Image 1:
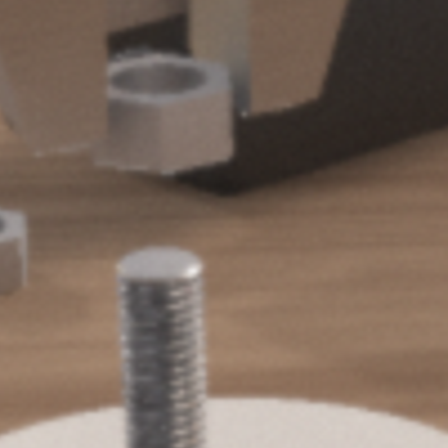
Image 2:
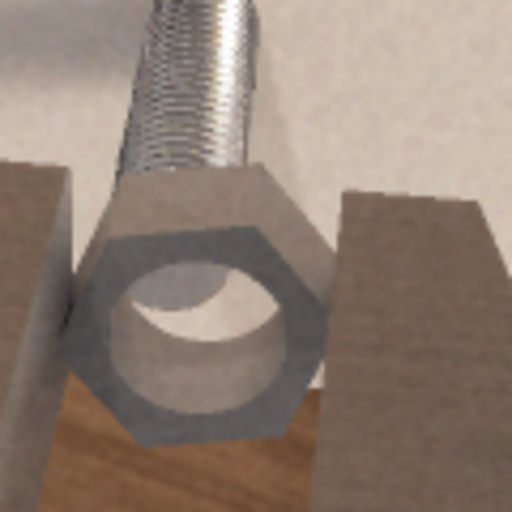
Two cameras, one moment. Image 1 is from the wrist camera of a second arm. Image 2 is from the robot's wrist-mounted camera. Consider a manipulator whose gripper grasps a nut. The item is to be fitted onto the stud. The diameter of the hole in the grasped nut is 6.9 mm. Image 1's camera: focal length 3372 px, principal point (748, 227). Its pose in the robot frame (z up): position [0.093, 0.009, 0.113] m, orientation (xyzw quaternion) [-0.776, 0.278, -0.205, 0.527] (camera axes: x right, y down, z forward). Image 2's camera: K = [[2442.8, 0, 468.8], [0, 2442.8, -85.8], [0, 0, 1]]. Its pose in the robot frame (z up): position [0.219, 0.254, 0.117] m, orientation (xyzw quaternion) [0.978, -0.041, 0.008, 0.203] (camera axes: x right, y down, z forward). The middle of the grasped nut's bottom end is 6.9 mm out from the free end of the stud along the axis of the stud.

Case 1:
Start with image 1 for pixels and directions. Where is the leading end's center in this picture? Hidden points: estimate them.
(161, 148)

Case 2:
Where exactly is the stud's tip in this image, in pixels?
(159, 262)

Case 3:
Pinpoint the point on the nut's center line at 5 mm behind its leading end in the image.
(158, 80)

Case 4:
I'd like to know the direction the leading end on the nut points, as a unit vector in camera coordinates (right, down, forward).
[-0.03, 0.93, 0.36]

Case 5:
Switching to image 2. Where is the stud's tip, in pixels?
(168, 256)

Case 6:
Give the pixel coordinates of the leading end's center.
(206, 268)

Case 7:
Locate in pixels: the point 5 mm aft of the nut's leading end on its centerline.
(197, 337)

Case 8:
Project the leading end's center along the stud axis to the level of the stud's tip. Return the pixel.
(217, 183)

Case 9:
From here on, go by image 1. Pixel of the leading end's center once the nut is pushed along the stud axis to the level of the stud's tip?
(164, 240)

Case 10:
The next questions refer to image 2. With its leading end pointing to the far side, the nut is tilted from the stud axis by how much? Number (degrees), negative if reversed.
0

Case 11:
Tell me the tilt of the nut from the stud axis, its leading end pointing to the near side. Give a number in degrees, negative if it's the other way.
0

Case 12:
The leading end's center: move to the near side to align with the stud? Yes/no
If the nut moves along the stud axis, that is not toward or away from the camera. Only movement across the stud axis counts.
no

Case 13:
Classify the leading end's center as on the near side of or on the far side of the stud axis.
near side

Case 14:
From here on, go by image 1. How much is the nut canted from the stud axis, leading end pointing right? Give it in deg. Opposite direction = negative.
0
